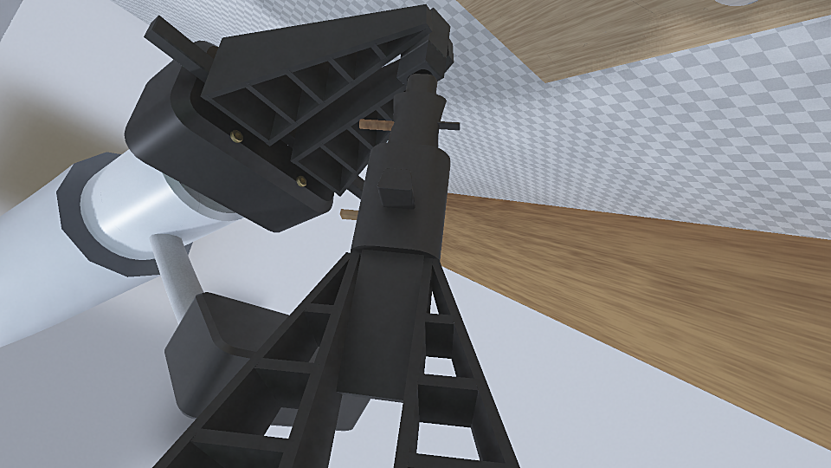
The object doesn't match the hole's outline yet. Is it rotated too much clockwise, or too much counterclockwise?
It's rotated too much clockwise.
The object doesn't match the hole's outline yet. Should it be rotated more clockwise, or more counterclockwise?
It should be rotated more counterclockwise.
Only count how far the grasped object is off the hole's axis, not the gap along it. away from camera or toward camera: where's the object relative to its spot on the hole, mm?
toward camera, 7.6 mm
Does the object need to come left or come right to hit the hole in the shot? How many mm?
Left, 1.0 mm
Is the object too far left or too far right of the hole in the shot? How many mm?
Right, 1.0 mm
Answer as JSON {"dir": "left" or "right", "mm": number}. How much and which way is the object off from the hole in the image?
{"dir": "right", "mm": 1.0}
